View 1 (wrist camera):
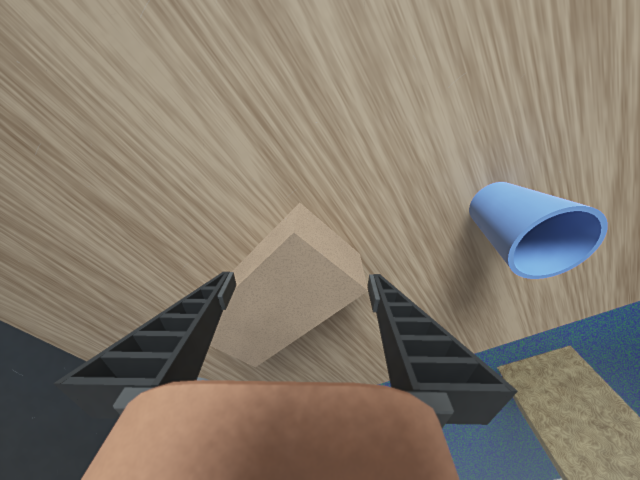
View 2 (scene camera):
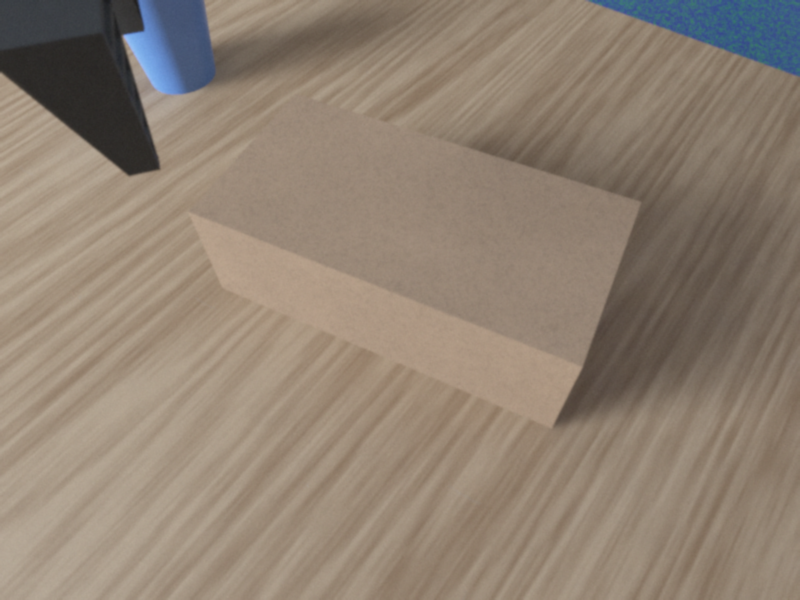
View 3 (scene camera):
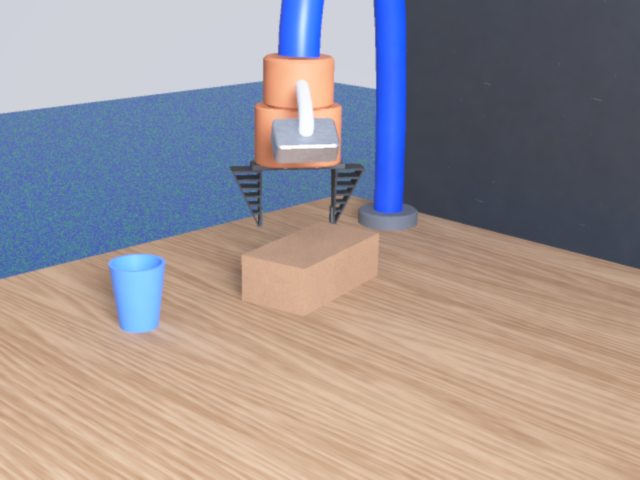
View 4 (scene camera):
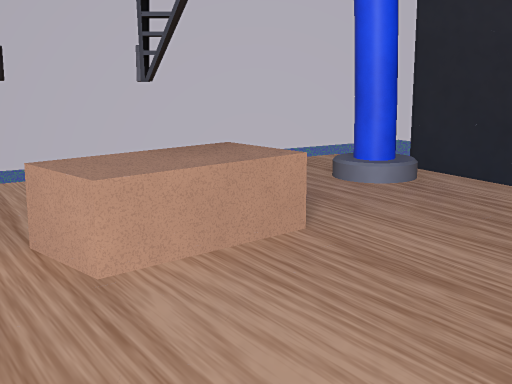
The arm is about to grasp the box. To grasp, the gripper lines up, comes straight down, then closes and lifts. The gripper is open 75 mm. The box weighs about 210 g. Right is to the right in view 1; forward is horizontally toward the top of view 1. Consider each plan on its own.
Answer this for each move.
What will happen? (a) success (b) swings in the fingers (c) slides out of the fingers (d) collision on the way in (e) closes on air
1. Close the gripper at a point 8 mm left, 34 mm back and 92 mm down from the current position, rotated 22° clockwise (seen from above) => d
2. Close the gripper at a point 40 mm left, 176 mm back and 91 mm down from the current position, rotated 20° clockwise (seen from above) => d
